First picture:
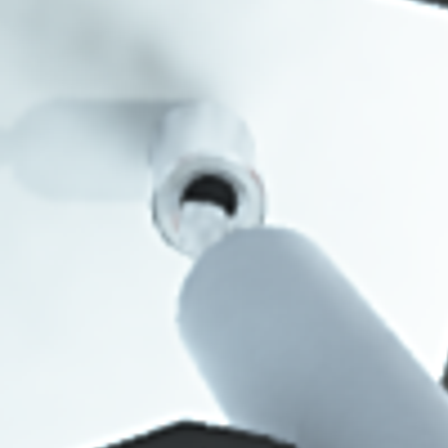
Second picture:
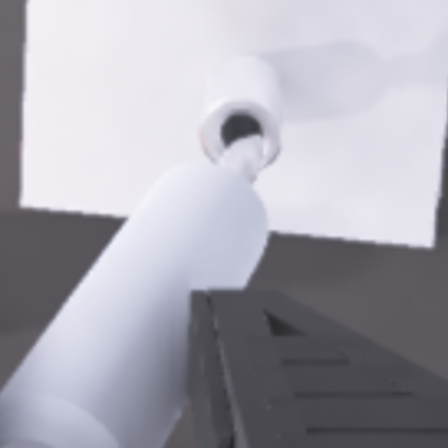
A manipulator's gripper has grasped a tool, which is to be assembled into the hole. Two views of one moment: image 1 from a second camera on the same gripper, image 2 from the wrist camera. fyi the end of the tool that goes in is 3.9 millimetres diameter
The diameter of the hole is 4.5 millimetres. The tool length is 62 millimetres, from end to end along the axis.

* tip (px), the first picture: [186, 204]
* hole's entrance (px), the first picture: [209, 206]
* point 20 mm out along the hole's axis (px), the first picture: [223, 304]
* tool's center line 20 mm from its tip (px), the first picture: [256, 302]
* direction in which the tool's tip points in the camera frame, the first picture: [-0.32, -0.25, 0.91]
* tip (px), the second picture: [258, 137]
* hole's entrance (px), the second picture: [241, 136]
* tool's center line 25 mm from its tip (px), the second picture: [194, 240]
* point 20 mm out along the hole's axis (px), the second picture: [233, 213]
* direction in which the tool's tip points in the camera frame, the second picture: [0.35, -0.26, 0.90]
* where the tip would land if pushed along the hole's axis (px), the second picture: [258, 136]
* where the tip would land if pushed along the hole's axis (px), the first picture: [186, 203]

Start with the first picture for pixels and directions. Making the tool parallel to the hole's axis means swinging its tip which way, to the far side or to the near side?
far side

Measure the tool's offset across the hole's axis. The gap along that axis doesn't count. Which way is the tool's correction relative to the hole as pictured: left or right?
Right

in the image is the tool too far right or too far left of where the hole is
too far left

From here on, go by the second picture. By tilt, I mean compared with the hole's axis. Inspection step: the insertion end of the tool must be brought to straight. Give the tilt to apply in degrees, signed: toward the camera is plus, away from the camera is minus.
-2°

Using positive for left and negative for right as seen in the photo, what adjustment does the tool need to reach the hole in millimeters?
+2 mm
